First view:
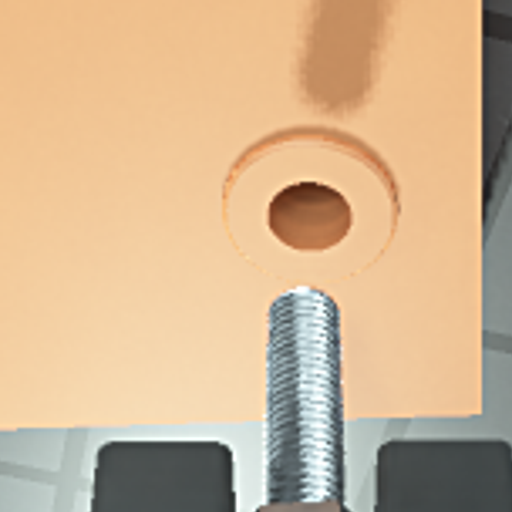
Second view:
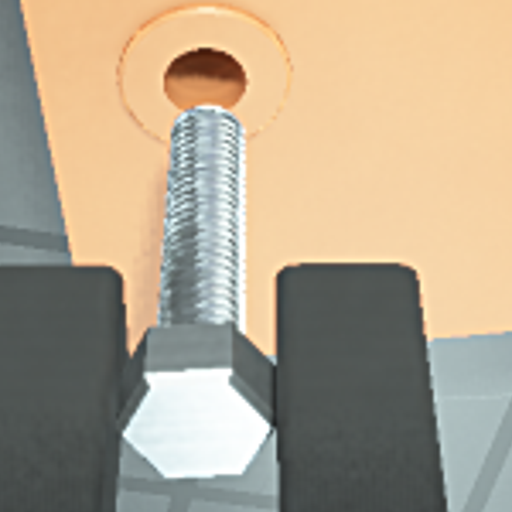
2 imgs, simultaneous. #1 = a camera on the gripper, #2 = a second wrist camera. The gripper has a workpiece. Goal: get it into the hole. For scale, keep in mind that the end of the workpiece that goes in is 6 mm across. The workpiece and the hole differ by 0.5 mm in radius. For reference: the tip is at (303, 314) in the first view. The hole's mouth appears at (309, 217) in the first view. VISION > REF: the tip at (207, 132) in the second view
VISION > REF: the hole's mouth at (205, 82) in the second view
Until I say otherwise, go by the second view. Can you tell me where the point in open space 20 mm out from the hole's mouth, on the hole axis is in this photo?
(211, 243)

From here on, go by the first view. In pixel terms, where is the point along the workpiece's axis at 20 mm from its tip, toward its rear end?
(304, 495)

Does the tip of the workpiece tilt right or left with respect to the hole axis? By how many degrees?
left, 3°

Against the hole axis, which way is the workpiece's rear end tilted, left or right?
right

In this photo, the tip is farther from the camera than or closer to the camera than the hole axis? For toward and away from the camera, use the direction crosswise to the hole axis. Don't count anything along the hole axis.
farther

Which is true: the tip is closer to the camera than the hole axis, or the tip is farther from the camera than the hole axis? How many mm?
farther, 2 mm

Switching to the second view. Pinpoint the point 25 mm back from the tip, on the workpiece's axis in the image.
(198, 375)

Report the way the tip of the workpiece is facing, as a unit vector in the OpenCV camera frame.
[0.03, -0.50, 0.86]

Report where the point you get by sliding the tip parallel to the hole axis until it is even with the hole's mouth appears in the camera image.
(204, 61)

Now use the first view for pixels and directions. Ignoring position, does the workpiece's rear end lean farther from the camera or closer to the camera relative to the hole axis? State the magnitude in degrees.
closer, 1°

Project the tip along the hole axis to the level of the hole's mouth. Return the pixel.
(309, 238)

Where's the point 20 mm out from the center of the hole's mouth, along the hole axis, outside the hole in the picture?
(297, 384)

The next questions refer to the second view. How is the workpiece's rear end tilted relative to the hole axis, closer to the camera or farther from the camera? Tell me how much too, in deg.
farther, 1°

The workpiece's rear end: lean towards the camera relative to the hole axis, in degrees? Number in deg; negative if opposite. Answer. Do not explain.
-1
